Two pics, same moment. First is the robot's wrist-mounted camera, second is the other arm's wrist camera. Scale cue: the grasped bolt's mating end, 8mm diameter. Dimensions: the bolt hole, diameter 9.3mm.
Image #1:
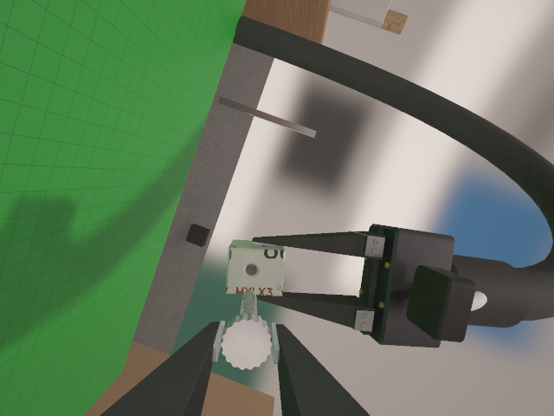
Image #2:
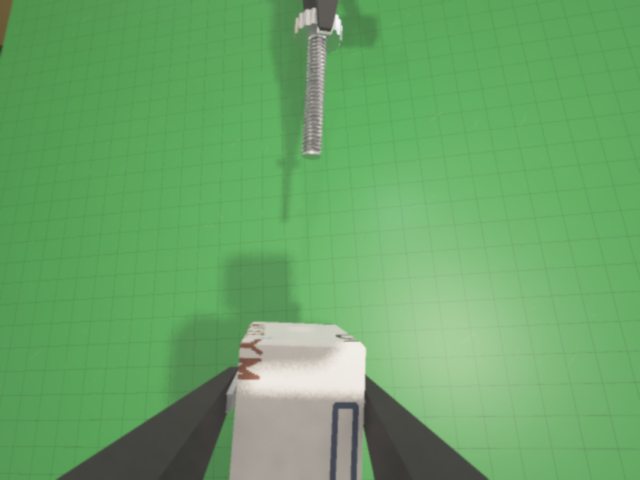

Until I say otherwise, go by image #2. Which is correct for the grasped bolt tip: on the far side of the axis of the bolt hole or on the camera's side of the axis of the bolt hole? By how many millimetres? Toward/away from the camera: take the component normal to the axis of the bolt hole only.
0.1 mm to the far side

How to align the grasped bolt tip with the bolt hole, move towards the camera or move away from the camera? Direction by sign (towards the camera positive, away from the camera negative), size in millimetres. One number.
0.1
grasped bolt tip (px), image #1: (249, 297)
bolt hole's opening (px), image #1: (251, 270)
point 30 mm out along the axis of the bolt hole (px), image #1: (250, 280)
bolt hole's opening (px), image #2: (301, 329)
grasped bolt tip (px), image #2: (311, 156)
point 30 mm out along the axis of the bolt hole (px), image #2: (306, 246)
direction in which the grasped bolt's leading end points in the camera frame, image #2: [-0.05, 0.99, -0.14]
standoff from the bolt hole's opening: 64.8 mm
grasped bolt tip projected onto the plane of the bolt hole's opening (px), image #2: (301, 329)
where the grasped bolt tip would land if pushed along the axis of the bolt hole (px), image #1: (251, 270)
